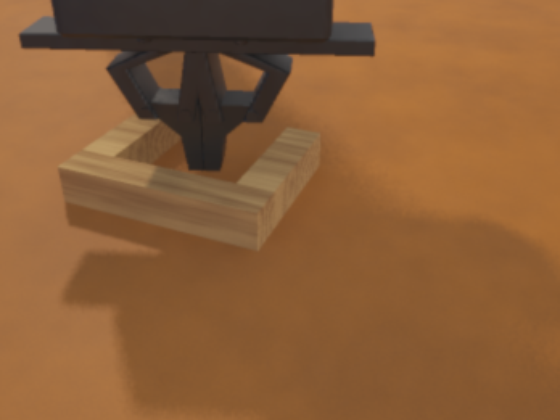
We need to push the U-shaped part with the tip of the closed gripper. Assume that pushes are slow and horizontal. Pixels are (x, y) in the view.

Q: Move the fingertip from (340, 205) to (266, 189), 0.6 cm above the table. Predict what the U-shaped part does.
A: It slides along with almost no turn.
